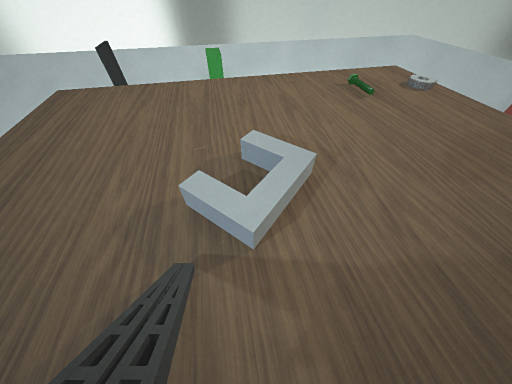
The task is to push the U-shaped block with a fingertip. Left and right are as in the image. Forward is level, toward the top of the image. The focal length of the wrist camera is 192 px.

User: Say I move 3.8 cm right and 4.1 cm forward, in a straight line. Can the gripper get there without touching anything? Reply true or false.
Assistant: false
